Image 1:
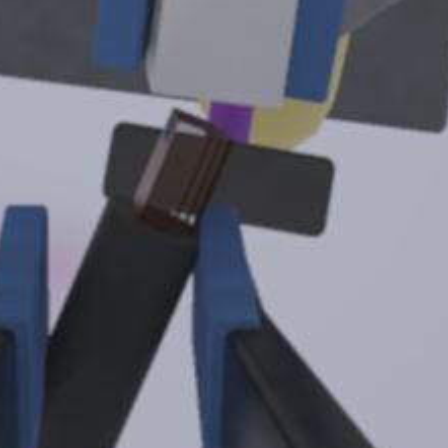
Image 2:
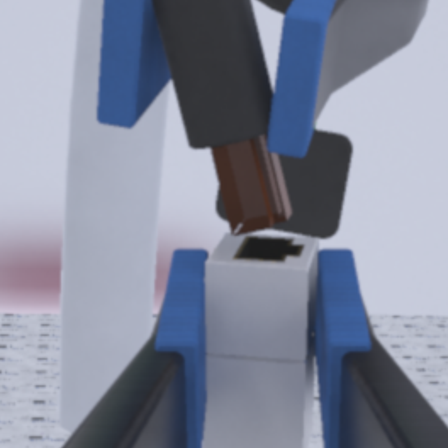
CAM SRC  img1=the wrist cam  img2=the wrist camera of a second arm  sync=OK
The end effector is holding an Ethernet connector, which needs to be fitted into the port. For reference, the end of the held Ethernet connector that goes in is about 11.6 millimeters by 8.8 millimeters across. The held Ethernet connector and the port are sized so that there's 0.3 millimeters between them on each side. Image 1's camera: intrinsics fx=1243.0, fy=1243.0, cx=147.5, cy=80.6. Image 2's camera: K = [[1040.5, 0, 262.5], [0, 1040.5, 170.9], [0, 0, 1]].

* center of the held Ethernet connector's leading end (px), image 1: (197, 122)
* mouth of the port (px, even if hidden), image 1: (210, 89)
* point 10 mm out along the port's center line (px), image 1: (199, 160)
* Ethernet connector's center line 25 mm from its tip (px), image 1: (129, 281)
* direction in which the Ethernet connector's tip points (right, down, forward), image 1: [0.39, -0.91, -0.13]
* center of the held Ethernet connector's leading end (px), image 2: (257, 224)
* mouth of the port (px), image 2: (264, 248)
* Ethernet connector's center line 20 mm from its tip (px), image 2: (228, 106)
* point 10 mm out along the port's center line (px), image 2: (265, 191)
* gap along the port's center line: 5.6 mm
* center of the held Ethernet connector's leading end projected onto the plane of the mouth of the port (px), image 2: (257, 256)
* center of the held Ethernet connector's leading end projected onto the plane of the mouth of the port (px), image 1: (203, 83)
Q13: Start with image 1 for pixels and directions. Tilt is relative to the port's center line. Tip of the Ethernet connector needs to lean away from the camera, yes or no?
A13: No
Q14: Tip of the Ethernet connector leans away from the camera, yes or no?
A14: Yes
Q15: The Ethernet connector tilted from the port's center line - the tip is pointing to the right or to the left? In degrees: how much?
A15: right, 15 degrees
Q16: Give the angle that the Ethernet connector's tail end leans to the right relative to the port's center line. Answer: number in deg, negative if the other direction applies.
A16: -15
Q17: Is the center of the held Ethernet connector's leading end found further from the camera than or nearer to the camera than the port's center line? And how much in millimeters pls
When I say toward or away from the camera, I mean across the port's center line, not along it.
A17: further, 4.4 mm
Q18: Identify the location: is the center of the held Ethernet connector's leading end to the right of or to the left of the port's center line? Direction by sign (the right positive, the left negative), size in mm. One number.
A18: -1.0
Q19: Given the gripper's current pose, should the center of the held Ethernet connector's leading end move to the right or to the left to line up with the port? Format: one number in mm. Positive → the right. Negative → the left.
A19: +1.0
